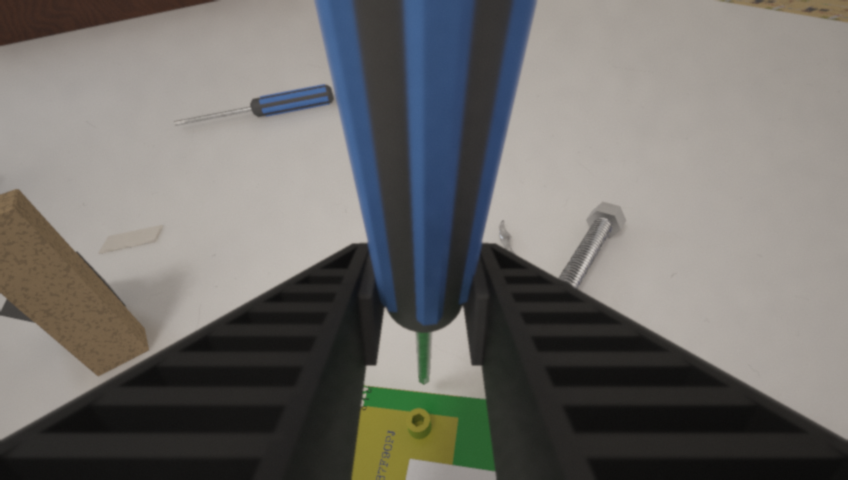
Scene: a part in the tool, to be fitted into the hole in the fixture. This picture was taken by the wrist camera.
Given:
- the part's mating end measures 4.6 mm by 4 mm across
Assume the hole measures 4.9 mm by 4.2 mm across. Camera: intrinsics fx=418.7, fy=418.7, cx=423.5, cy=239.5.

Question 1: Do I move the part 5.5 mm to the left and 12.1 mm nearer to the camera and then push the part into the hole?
No. Swing the part's rear end 2° to the left and 18° further from the camera, pivoting on its tip. Roll it 10° clockwise, as seen from its rear end. Then make that move, and slide it straight in.
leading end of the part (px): x=423, y=378
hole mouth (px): x=417, y=420
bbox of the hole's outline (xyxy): [411, 413, 424, 426]
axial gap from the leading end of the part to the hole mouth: 4.2 mm
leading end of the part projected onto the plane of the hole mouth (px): x=425, y=385
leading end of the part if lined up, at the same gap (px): x=416, y=414
